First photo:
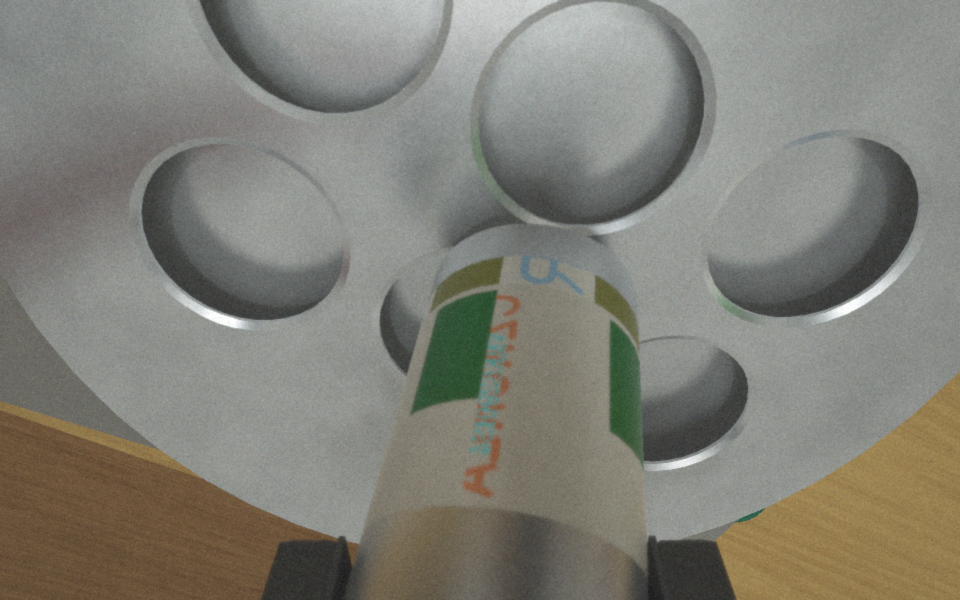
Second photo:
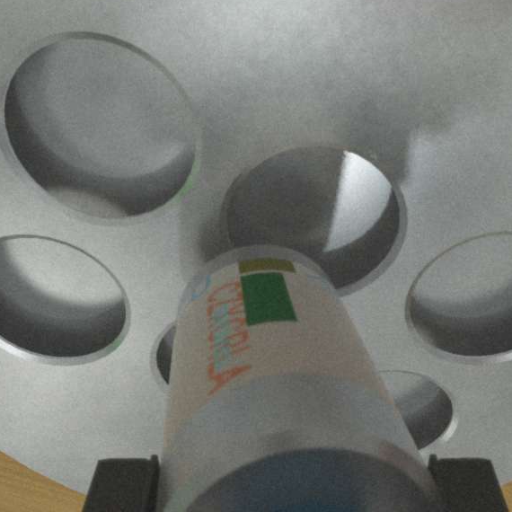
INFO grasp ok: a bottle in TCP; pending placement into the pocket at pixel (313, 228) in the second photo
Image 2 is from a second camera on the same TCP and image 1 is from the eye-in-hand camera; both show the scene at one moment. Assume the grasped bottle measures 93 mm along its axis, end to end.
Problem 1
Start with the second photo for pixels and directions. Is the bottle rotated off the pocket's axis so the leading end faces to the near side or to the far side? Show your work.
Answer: If it were straight, the bottle would be seen about 41° from end-on
It's seen about 28° from end-on
Its tail end leans 41 - 28 = 13° to the near side, so its leading end points to the far side
Answer: far side
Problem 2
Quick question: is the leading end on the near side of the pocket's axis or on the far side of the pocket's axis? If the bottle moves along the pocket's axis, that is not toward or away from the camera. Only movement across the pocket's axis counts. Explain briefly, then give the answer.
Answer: The second photo: leading end at [258, 318], pocket at [313, 228]
The first photo: leading end at [533, 296], pocket at [470, 333]
Let g be the gap along the axis, d the offset away from the second photo's camera, and s the offset to the right in the second photo
s ≈ -15.8 mm
In the second photo it looks 25.1 mm out along the axis: 0.53 g + 0.84 d + 0.08 s = 25.1
In the first photo it looks -9.4 mm out along the axis: 0.6 g - 0.8 d + 0.04 s = -9.4
Solving: g = 14.8 mm, d = 22.1 mm
Answer: far side
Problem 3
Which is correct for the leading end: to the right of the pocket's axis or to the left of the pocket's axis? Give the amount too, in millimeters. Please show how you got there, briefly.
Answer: Leading end at [258, 318], pocket at [313, 228]
Gap along the axis ≈ 14.8 mm
Pushed straight in, it lands at [260, 287]
Its miss has a component of 51.8 px left
Scale that way ≈ 3.28 px/mm
Offset = 51.8 / 3.28 = 15.8 mm
Answer: left, 15.8 mm
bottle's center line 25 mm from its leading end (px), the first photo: [523, 381]
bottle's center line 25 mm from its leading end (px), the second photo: [267, 365]
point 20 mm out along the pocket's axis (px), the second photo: [315, 269]
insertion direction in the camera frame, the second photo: [0.01, -0.55, 0.83]
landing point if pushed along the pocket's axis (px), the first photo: [530, 265]
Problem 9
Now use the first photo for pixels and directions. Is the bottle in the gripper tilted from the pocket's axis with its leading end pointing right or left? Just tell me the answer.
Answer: right
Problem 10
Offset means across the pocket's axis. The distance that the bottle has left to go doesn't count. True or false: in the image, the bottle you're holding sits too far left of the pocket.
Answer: False
